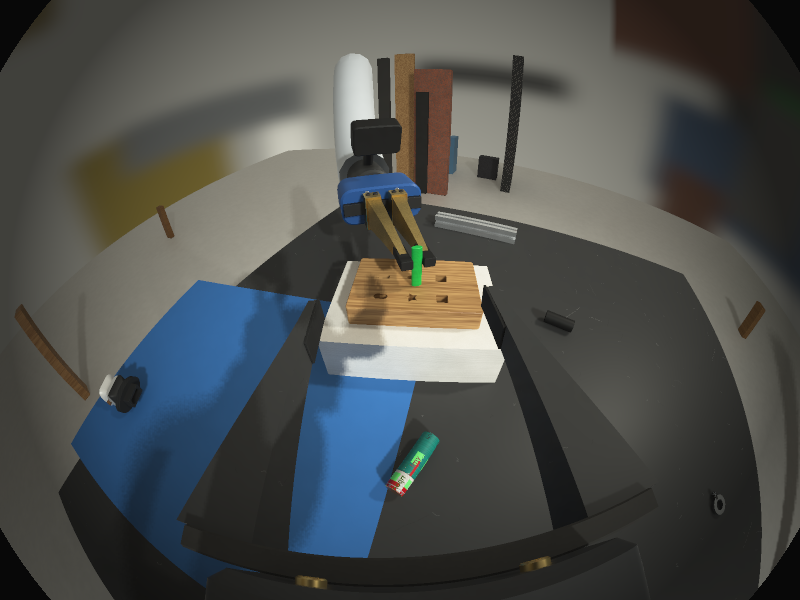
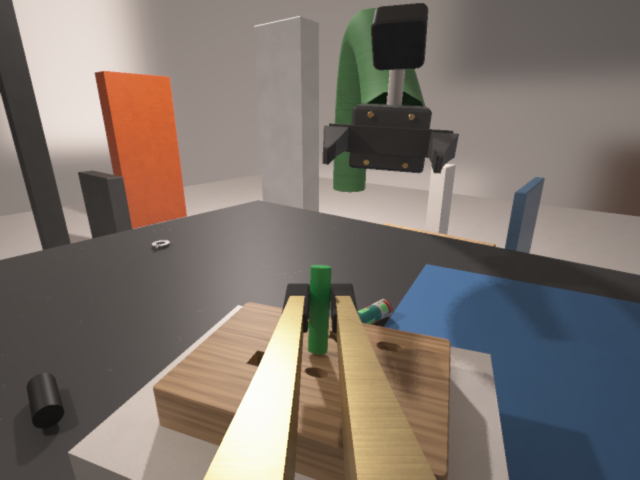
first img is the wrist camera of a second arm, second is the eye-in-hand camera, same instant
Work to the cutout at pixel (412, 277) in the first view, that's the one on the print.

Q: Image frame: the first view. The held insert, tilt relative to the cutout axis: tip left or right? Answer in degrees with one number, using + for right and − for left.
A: 0
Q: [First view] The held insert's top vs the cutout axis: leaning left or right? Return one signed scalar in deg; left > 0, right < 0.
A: 0
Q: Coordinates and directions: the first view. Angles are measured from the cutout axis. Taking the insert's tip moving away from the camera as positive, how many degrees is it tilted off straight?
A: 6°
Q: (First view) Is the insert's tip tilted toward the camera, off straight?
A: No.
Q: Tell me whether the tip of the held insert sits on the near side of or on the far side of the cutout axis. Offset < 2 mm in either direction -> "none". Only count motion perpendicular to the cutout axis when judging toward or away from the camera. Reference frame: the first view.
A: Near side
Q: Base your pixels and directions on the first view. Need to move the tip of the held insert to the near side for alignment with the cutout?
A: No
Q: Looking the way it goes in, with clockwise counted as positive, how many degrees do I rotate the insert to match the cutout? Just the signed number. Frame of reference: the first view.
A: +15
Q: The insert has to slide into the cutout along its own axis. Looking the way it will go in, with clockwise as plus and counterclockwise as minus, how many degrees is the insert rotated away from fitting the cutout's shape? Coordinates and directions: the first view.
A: -15°
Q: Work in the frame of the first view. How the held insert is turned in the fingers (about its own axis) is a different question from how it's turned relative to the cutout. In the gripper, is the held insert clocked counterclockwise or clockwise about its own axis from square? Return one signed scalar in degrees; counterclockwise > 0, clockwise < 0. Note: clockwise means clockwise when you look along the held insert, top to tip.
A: -5
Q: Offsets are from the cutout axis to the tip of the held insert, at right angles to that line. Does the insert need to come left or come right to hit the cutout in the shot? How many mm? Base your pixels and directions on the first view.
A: Left, 3.3 mm
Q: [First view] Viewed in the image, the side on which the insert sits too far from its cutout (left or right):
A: Right
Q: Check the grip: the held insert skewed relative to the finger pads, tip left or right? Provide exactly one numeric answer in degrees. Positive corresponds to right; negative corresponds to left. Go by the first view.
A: 2
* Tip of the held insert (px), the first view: [416, 284]
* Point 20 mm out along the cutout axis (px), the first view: [412, 258]
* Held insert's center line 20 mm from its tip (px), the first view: [416, 266]
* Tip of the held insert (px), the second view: [317, 351]
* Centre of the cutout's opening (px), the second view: [316, 372]
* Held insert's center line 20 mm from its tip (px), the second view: [319, 309]
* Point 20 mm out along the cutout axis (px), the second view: [316, 329]
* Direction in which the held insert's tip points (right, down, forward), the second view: [-0.04, 0.97, 0.23]
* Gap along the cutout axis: 1.0 mm
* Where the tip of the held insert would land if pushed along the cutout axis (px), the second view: [317, 353]
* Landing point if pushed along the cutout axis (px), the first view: [416, 285]
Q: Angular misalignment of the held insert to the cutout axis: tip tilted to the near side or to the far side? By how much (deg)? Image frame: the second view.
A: Near side, 5°
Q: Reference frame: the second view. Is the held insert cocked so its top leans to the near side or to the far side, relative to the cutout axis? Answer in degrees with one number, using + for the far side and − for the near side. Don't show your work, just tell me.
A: 5
